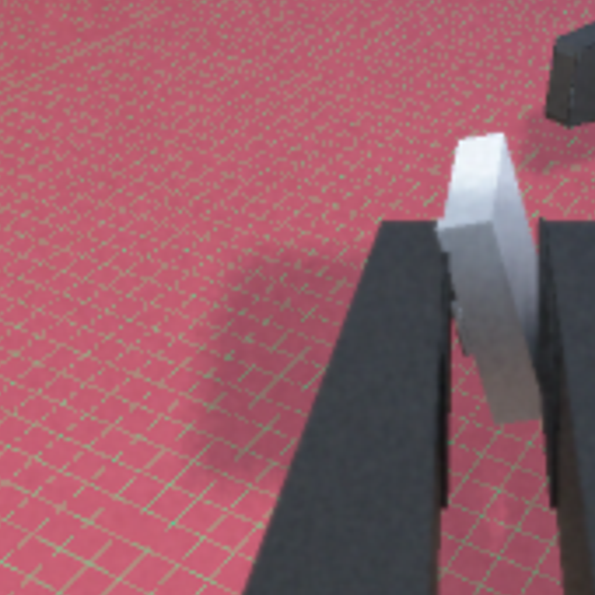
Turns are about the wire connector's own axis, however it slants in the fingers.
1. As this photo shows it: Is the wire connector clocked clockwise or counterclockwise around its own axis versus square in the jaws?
counterclockwise
